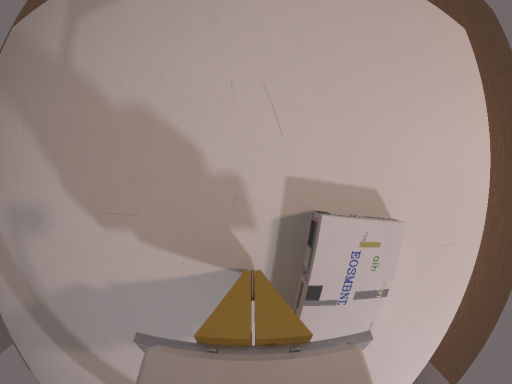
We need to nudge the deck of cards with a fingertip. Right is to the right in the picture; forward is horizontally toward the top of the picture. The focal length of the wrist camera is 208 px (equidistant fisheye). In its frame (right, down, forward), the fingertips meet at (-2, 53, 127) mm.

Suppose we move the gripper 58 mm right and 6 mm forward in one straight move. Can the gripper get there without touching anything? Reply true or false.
false
